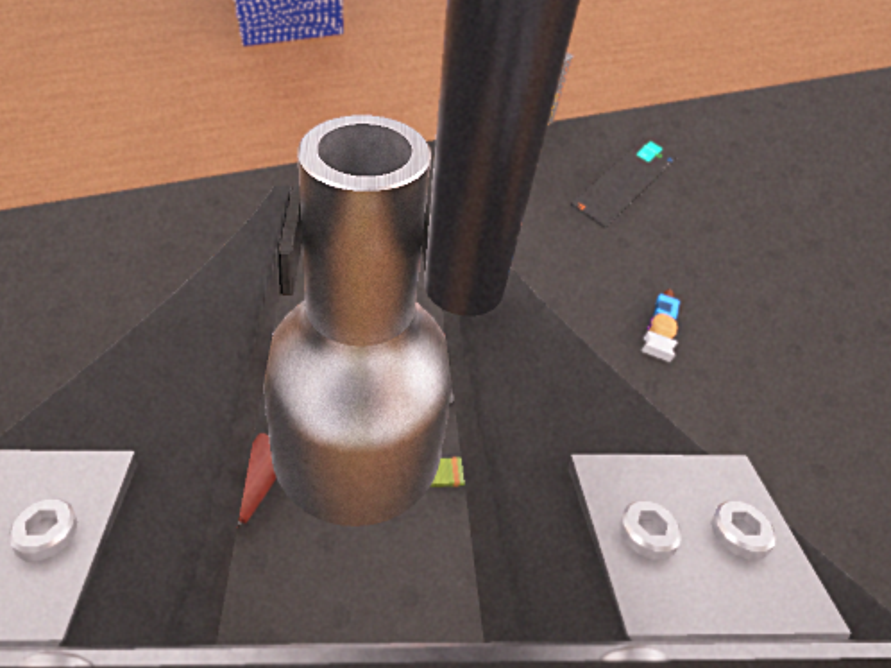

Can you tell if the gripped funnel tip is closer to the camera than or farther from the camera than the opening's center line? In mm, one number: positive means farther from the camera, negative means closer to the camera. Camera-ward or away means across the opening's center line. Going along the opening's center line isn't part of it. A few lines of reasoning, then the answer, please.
Tip at [464, 286], opening at [364, 148]
Gap along the axis ≈ 0.2 mm
Pushed straight in, it lands at [463, 287]
Its miss has a component of 127.9 px closer to the camera
Scale that way ≈ 4.37 px/mm
Offset = 127.9 / 4.37 = 29.3 mm
Final answer: -29.3

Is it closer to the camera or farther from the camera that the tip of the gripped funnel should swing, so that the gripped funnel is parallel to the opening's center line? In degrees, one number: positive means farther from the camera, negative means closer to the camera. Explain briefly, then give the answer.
If it were straight, the gripped funnel would be seen about 45° from end-on
It's seen about 45° from end-on
Its rear end leans 45 - 45 = 0°
Final answer: 0

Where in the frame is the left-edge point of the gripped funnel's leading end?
[424, 282]

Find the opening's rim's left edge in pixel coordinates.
[317, 144]

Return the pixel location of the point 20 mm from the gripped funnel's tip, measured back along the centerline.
[486, 153]

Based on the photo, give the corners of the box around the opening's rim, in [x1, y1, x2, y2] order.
[317, 123, 411, 176]

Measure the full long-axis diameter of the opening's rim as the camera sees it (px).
95

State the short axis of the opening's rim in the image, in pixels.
53

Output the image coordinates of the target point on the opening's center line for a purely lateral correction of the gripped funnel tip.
[364, 147]
